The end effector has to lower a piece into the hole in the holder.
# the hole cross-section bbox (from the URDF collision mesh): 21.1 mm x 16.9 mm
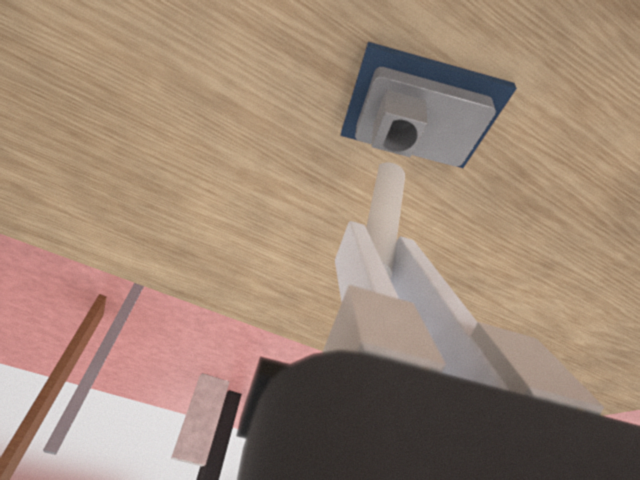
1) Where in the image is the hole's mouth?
(398, 136)

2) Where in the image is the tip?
(388, 175)

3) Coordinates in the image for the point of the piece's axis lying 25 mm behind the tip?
(383, 204)

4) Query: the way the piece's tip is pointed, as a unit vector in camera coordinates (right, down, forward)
[0.23, -0.75, 0.62]

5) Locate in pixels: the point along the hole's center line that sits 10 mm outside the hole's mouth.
(398, 147)

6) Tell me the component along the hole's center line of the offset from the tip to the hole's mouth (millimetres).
7.4 mm

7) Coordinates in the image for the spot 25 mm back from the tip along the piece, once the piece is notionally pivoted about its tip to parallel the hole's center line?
(387, 205)

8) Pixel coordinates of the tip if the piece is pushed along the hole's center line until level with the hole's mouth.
(388, 167)

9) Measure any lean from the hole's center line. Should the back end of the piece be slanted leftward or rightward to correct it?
It should be slanted rightward.

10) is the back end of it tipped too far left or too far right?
left

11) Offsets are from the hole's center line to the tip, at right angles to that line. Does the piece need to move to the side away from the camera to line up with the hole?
No

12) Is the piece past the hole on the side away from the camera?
Yes

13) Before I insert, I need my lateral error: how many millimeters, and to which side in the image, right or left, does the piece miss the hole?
5.1 mm, left

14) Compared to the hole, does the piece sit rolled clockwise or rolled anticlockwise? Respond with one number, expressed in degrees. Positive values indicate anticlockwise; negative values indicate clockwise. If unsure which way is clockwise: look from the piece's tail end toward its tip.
18
